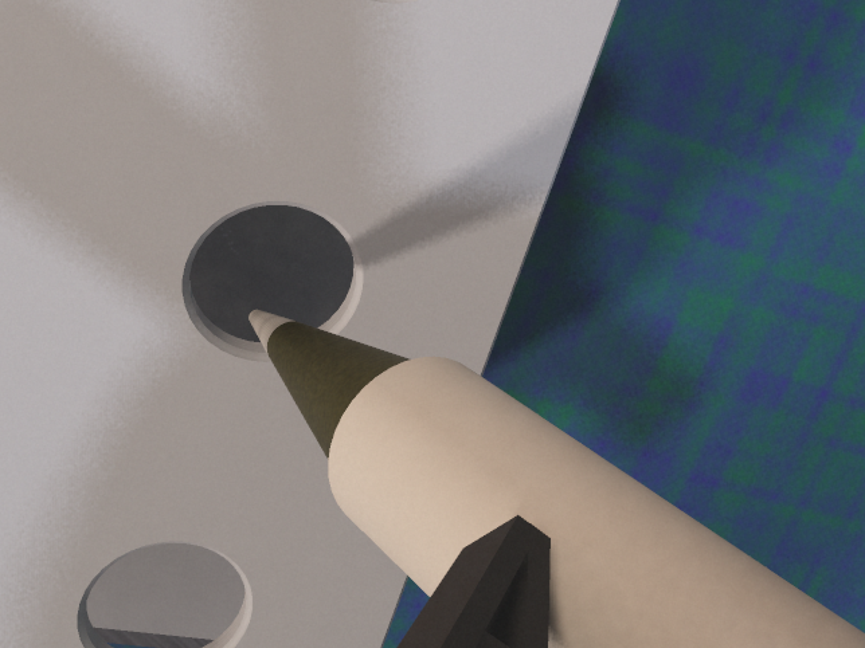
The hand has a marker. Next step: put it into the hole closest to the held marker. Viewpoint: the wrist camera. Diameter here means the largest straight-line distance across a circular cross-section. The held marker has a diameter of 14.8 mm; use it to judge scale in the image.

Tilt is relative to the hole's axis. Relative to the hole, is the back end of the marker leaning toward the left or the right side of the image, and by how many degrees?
Toward the right side, 20 degrees
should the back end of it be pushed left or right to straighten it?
left
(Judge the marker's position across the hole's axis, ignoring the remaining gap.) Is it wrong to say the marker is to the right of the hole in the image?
Yes
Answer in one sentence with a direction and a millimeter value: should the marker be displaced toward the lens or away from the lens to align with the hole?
It should be displaced 2 mm toward the lens.
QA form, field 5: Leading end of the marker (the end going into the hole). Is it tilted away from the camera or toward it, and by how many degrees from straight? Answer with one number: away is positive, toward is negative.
3°
